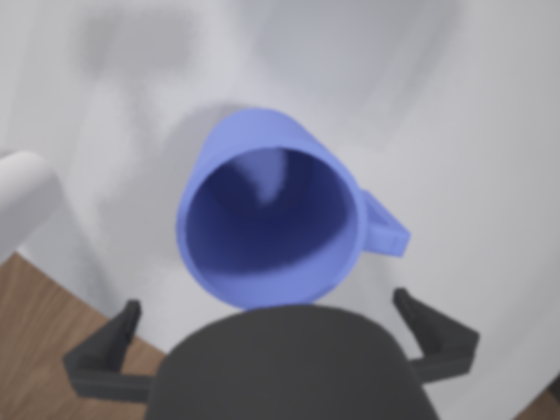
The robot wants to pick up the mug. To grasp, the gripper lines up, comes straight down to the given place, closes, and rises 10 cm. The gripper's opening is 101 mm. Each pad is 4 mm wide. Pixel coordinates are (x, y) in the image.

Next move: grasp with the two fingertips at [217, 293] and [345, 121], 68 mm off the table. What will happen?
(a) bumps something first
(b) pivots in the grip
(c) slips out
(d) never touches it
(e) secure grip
e
